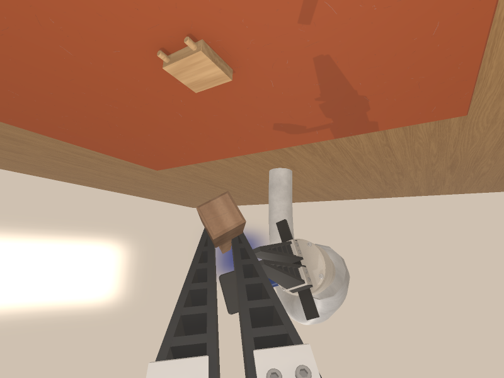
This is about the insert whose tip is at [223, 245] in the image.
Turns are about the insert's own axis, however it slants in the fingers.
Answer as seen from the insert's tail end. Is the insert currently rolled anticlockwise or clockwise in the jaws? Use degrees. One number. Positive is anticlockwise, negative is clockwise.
24

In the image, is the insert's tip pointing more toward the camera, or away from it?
away
